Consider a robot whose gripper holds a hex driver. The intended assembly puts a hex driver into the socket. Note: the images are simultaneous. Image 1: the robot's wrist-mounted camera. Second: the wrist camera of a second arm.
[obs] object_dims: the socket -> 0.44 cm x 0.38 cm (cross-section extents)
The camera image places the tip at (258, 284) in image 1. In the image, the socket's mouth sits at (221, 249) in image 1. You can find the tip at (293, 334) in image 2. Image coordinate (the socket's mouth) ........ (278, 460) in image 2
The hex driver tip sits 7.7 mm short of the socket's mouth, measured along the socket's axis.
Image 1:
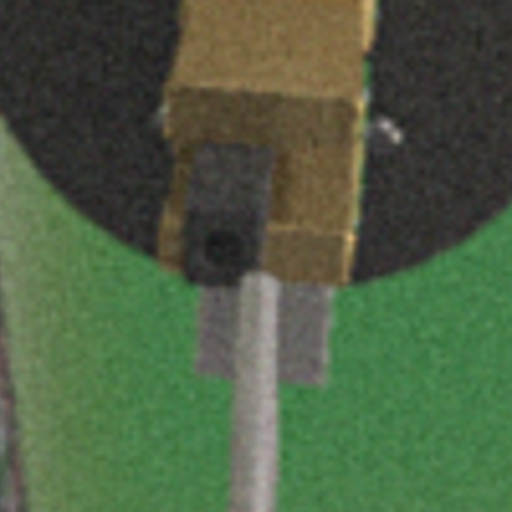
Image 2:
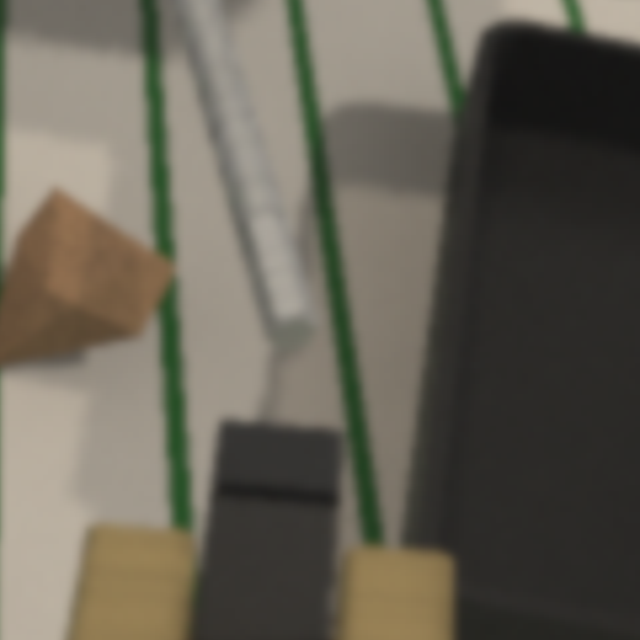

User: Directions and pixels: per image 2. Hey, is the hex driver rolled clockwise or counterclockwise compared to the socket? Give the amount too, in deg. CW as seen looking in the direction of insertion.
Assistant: Unclear from this view: probably between 28° clockwise and 2° counterclockwise. I'd look again from closer, or from another side.
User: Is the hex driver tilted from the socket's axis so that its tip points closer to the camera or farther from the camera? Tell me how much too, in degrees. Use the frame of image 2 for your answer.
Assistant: 3° farther
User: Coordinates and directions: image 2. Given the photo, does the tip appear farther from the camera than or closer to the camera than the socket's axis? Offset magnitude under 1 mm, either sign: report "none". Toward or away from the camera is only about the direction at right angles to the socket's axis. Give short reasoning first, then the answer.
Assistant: Image 2: tip at (293, 334), socket at (278, 460)
Image 1: tip at (258, 284), socket at (221, 249)
Let g be the gap along the axis, d the offset away from image 2's camera, and s the offset to the right in image 2
s ≈ 0.1 mm
In image 2 it looks 8.4 mm out along the axis: 0.75 g - 0.67 d = 8.4
In image 1 it looks 3.9 mm across the axis (right is positive): -0.99 d - 0.1 s = 3.9
Solving: g = 7.7 mm, d = -3.9 mm
Final answer: Closer
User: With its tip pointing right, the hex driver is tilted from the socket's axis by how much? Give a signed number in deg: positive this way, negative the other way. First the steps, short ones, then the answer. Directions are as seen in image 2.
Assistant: Tip at (293, 334)
30 mm back along its center line: (209, 49)
If it were straight, that would be at (320, 63)
The difference has a component of 110.9 px left
At about 12.41 px/mm, that's 110.9 / 12.41 = 8.9 mm
Its back end leans asin(8.9 / 30) = 17° that way, so its tip points right
Final answer: 17
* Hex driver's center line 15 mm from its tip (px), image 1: (255, 397)
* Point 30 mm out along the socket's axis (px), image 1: (197, 391)
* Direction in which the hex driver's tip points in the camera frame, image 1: [-0.03, -0.74, 0.67]
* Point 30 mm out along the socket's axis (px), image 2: (308, 164)
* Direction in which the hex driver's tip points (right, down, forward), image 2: [0.27, 0.55, -0.79]
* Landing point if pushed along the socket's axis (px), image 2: (284, 419)
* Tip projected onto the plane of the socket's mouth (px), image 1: (262, 251)
